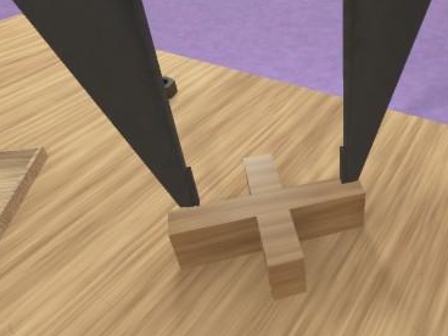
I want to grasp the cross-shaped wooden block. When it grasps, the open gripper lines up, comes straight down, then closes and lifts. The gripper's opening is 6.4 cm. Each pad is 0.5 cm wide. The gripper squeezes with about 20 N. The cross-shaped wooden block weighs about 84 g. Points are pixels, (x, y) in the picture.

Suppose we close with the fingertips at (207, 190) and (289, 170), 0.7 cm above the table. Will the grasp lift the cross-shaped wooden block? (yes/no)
no
